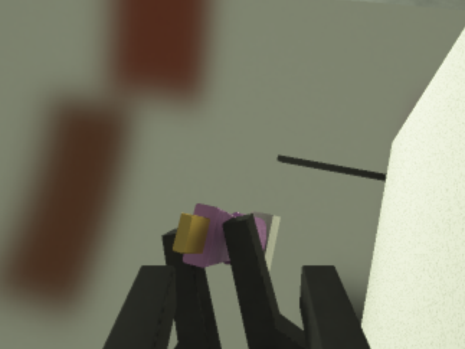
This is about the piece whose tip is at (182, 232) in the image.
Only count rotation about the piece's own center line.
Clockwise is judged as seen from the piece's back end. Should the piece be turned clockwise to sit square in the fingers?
Yes
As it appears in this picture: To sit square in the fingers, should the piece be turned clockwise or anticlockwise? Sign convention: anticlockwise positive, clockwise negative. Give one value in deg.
23
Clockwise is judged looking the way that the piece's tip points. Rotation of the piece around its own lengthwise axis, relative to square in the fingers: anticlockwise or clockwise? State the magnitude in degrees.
23° anticlockwise
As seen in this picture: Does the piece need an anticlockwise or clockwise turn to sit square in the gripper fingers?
Anticlockwise
